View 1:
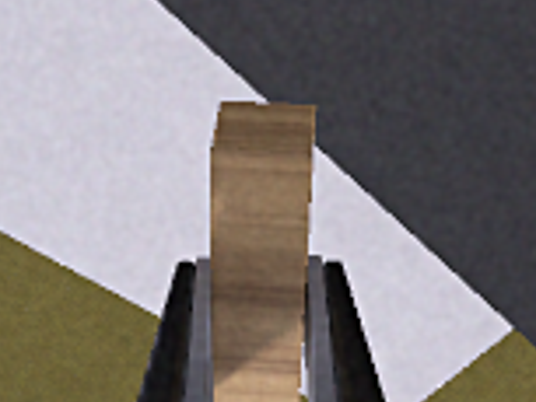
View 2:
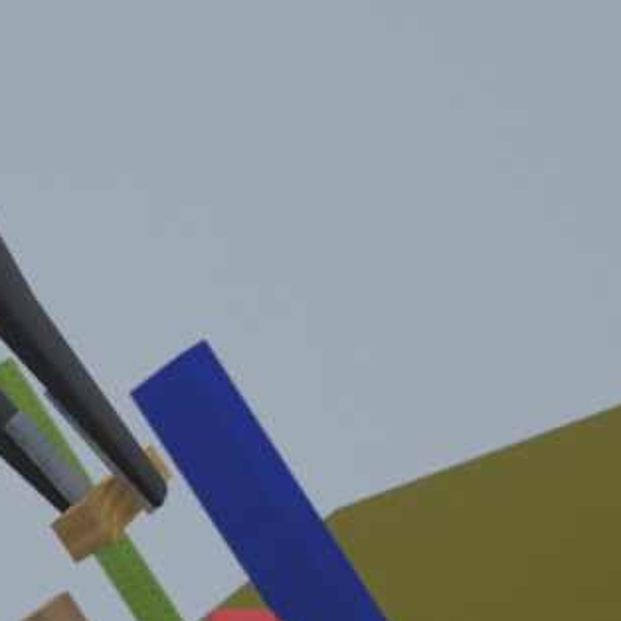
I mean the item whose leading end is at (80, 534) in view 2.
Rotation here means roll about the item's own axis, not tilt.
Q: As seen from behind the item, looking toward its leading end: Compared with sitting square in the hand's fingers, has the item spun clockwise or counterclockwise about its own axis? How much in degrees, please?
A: 5 degrees counterclockwise

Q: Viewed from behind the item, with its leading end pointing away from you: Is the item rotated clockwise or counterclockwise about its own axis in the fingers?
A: counterclockwise

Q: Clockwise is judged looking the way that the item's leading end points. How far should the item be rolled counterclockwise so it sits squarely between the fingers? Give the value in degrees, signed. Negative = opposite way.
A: -5
